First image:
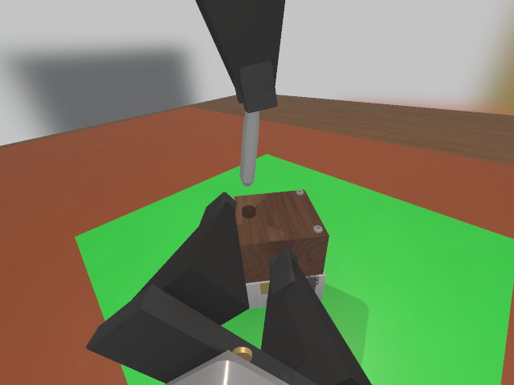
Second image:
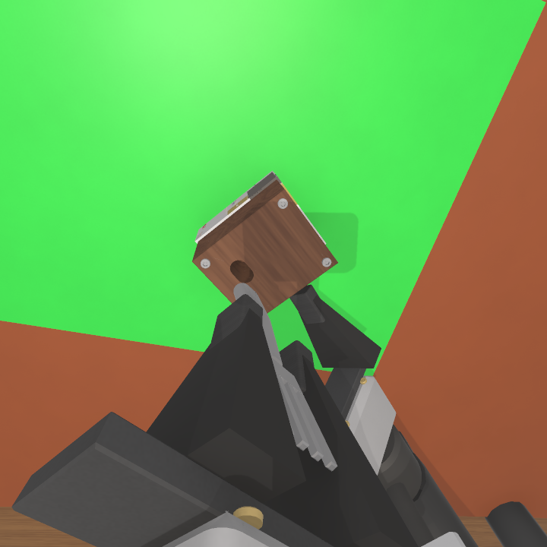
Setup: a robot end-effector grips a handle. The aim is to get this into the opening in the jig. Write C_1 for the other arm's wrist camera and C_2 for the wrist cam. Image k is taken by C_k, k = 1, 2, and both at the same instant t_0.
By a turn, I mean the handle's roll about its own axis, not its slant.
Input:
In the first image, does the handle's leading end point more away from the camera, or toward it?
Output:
away
